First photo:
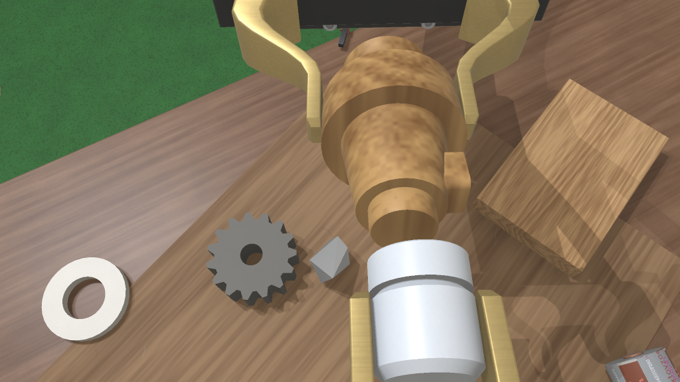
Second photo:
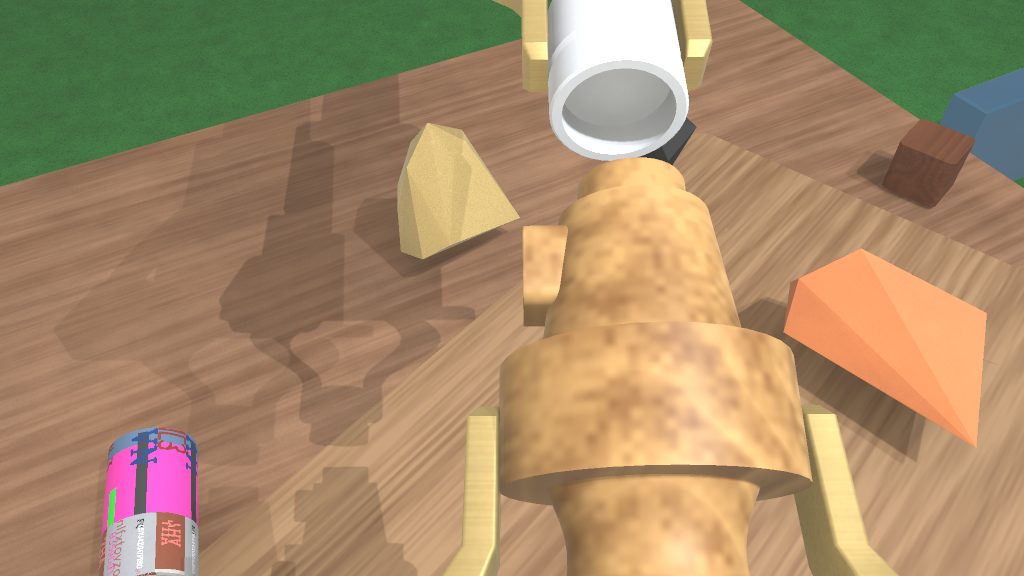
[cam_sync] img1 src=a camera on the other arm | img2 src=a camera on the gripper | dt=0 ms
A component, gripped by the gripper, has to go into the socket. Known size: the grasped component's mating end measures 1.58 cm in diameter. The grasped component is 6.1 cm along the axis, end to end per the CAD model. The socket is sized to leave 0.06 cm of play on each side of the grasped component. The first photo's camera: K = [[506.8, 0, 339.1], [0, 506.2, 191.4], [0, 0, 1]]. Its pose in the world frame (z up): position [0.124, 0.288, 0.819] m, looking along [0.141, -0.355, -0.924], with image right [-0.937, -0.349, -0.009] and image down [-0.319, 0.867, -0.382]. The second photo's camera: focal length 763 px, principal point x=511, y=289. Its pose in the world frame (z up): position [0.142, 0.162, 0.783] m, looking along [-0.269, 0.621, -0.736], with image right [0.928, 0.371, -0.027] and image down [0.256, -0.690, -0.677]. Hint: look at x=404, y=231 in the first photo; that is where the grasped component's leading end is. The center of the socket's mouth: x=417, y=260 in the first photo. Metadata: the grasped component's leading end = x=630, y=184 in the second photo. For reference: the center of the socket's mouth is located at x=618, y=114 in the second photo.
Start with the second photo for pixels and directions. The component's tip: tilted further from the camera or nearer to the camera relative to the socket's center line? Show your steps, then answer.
If it were straight, the component would be seen about 48° from end-on
It's seen about 60° from end-on
Its rear end leans 60 - 48 = 12° further from the camera, so its tip points nearer to the camera
Answer: nearer
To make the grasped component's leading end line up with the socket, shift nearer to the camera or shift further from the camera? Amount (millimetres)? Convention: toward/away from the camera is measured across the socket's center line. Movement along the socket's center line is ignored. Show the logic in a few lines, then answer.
The second photo: tip at x=630, y=184, socket at x=618, y=114
The first photo: tip at x=404, y=231, socket at x=417, y=260
Let g be the gap along the axis, d the offset away from the second photo's camera, and s the offset to the right in the second photo
s ≈ 0.5 mm
In the second photo it looks 10.4 mm out along the axis: 0.69 g + 0.73 d = 10.4
In the first photo it looks 6.6 mm out along the axis: 0.92 g - 0.37 d + 0.12 s = 6.6
Solving: g = 9.3 mm, d = 5.5 mm
Answer: nearer, 5.5 mm
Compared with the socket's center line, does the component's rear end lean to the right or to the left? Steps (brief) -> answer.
Tip at x=630, y=184
50 mm back along its center line: x=654, y=538
If it were straight, that would be at x=666, y=521
The difference has a component of 15.0 px to the left
At about 8.65 px/mm, that's 15.0 / 8.65 = 1.7 mm
Its rear end leans asin(1.7 / 50) = 2° that way, so its tip points to the right
Answer: left
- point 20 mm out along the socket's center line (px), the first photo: x=409, y=178
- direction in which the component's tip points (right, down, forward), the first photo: [0.01, 0.74, -0.68]
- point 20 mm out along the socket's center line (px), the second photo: x=629, y=217
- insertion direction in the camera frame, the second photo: [0.01, -0.83, 0.56]
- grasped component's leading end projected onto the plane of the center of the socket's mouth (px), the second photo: x=625, y=139
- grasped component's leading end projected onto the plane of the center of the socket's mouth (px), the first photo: x=407, y=269
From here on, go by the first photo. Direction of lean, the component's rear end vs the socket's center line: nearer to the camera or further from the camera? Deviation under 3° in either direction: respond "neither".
further
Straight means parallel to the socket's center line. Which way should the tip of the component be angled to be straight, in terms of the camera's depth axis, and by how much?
Away from the camera, 12°
